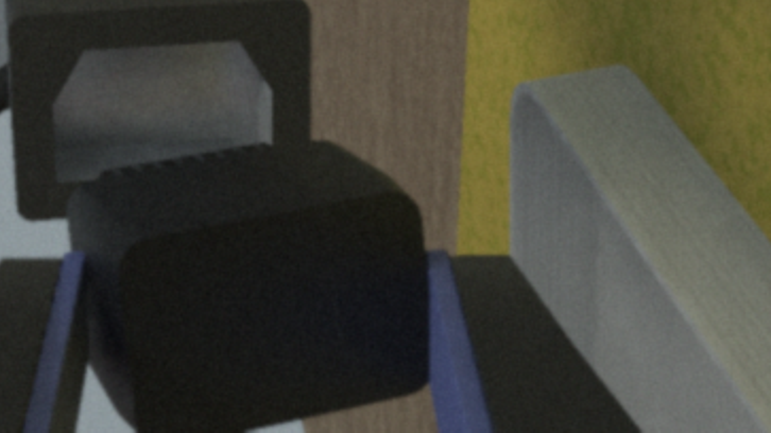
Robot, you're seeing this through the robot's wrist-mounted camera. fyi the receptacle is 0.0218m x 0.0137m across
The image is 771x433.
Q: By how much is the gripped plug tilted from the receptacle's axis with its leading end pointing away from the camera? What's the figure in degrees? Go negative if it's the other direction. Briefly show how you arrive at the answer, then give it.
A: Leading end at (192, 229)
20 mm back along its center line: (256, 293)
If it were straight, that would be at (225, 341)
The difference has a component of 33.6 px towards the camera
At about 11.46 px/mm, that's 33.6 / 11.46 = 2.9 mm
Its rear end leans asin(2.9 / 20) = 8° that way, so its leading end points away from the camera
=> 8
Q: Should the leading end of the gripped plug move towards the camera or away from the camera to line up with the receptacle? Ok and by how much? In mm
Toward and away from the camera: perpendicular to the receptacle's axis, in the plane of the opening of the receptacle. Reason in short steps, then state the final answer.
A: Leading end at (192, 229), receptacle at (163, 110)
Gap along the axis ≈ 19.2 mm
Pushed straight in, it lands at (167, 145)
Its miss has a component of 34.1 px away from the camera
Scale that way ≈ 9.27 px/mm
Offset = 34.1 / 9.27 = 3.7 mm
=> towards, 3.7 mm
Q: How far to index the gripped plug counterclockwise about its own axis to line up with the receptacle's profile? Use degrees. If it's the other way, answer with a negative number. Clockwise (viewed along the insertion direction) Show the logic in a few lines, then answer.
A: Across its leading end, its midline runs from (73, 251) to (306, 207)
Matched to the receptacle, that would run from (72, 244) to (307, 214)
So it's rolled about 3° counterclockwise
=> -3
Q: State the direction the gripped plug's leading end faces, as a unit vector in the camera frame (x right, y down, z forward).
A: [-0.27, -0.06, 0.96]
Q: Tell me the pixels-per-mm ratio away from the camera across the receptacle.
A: 9.3
